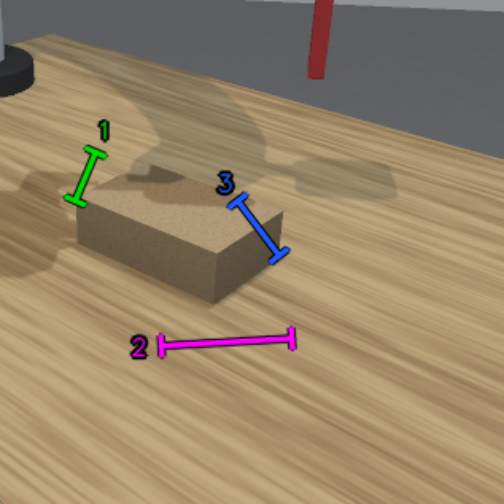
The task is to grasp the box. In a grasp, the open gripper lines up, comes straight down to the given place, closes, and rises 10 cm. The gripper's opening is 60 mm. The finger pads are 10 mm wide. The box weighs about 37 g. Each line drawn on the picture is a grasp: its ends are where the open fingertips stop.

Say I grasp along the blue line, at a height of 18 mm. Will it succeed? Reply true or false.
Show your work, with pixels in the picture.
Open fingertips: [237, 200] and [279, 255]
Way in: clear.
The fingers overlap it by 10 mm from their tips.
They meet a corner or a slope.
That's too steep for friction to hold.
Answer: false
